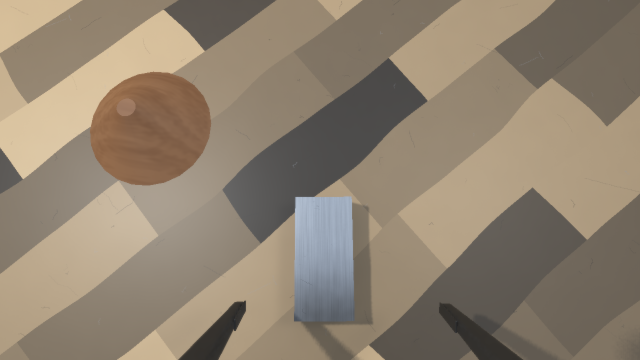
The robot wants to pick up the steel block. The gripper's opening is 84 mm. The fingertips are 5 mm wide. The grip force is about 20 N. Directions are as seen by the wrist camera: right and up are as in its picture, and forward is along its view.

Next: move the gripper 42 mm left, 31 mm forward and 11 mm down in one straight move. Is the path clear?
No.
